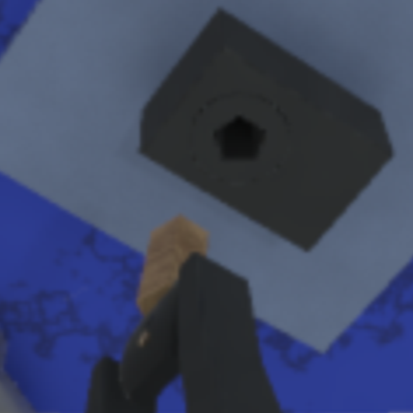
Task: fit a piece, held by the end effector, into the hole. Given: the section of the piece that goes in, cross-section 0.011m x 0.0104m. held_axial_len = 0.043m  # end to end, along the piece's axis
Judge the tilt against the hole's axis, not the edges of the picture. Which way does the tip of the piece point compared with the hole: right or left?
Right
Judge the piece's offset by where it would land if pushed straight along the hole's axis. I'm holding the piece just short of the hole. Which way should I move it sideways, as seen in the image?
Right.
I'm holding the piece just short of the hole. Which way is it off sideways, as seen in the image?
Left.
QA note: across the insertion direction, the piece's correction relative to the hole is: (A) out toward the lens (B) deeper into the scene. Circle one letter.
B
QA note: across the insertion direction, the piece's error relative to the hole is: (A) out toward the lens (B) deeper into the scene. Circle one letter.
A
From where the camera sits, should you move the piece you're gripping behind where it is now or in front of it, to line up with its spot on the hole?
Behind
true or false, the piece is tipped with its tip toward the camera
false
